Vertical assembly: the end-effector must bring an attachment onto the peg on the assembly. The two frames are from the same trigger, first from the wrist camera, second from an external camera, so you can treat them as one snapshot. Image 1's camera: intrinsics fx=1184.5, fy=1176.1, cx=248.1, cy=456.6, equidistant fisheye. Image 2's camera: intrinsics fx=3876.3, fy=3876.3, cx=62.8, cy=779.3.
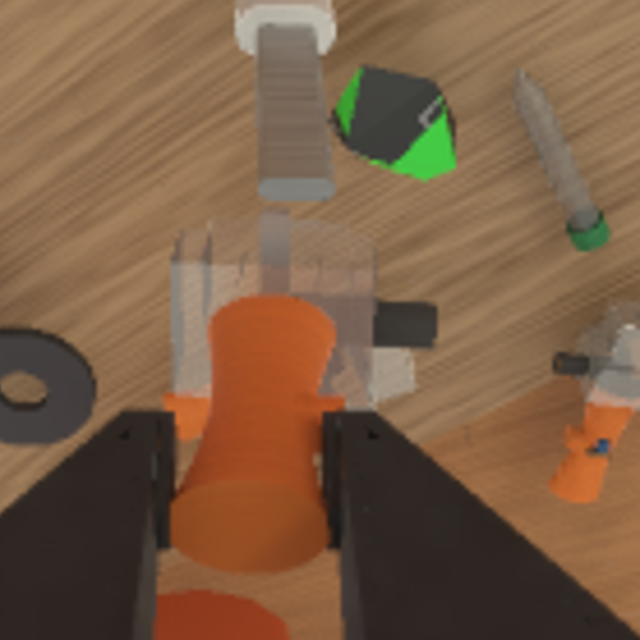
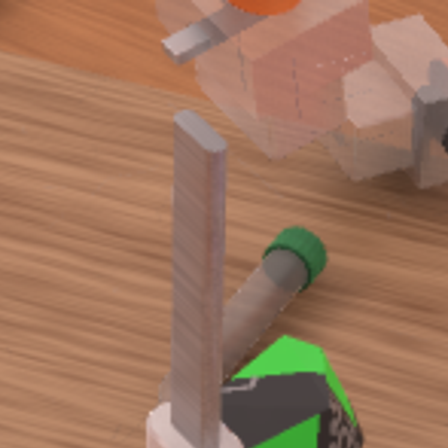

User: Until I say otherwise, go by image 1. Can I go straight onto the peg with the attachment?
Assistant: No. Swing the attachment's tail end 4° right and 11° farther from the camera, pivoting on its leading end. Move the attachment 3 mm right and 12 mm closer to the camera. Then guide it straight on.
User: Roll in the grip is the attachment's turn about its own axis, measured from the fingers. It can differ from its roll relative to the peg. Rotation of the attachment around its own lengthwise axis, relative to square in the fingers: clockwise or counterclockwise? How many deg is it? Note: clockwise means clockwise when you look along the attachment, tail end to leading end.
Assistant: 0°
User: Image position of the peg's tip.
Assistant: [296, 189]
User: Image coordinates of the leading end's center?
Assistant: [281, 259]
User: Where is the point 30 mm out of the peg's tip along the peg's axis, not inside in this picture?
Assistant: [303, 303]
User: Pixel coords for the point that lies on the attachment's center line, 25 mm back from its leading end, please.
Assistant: [272, 330]
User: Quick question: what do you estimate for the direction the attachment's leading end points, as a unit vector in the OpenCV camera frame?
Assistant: [0.07, -0.55, 0.83]
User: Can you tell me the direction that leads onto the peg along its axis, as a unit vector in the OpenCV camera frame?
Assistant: [0.00, -0.69, 0.72]
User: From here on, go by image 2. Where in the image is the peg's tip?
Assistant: [200, 130]
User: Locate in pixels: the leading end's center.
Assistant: [272, 102]
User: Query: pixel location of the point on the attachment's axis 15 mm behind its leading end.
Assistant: [263, 32]
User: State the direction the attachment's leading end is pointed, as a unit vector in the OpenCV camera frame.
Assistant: [0.13, 0.57, 0.81]
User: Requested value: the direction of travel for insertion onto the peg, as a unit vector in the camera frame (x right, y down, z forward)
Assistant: [0.01, 0.70, 0.72]
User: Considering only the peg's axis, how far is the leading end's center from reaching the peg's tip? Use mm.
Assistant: 2 mm
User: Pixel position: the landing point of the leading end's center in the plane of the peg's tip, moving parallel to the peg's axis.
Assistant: [271, 113]
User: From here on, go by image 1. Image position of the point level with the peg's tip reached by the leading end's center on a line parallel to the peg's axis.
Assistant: [280, 252]
